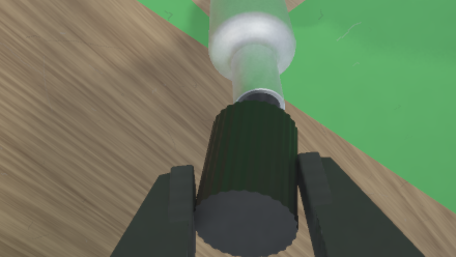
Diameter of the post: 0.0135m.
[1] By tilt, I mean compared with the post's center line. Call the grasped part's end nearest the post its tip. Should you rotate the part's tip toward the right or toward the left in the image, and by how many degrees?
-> Toward the left, 9.1°

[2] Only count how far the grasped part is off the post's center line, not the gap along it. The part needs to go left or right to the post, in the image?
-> Right
